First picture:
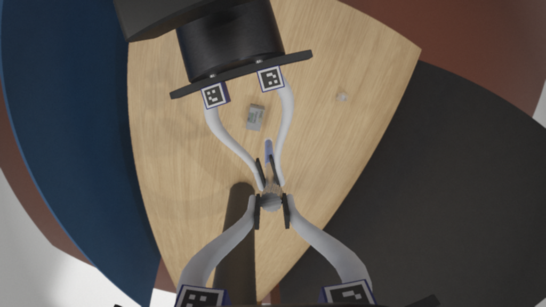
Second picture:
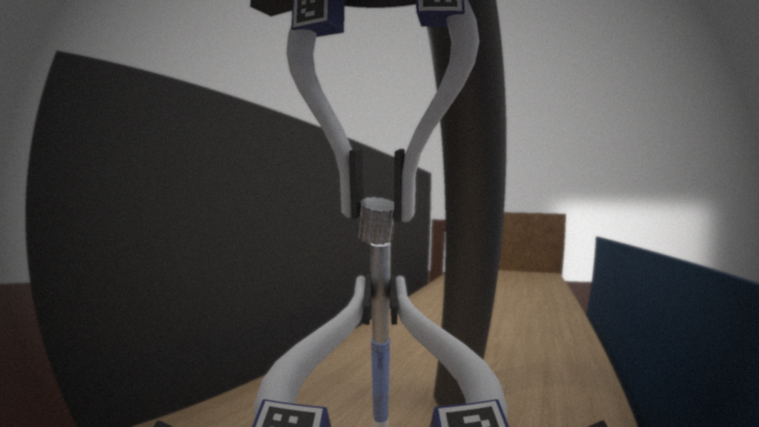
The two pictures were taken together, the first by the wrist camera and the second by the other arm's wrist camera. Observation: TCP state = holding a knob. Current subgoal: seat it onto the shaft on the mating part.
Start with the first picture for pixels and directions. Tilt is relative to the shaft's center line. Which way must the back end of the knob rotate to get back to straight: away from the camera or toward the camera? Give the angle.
Away from the camera, 9°

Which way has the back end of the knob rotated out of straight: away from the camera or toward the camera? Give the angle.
Toward the camera, 9°
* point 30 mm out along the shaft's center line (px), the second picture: [380, 175]

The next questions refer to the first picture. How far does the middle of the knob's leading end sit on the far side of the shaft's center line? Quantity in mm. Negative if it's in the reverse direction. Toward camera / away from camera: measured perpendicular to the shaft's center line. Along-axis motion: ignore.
-5.9

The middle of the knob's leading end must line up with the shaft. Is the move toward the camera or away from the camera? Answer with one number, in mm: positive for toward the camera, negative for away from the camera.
-5.9
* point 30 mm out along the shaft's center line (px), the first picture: [273, 222]
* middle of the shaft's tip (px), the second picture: [380, 243]
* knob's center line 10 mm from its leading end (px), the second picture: [377, 214]
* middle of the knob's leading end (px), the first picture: [273, 193]
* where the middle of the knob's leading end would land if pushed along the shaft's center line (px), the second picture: [374, 247]
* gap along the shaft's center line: 5.2 mm
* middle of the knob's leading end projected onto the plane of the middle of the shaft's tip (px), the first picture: [273, 189]
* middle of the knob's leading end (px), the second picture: [374, 235]
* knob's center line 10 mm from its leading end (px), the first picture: [271, 199]

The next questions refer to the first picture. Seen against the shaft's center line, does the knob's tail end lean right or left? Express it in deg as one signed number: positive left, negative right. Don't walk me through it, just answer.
9

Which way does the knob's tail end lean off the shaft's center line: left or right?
left
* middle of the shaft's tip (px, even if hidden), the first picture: [271, 196]
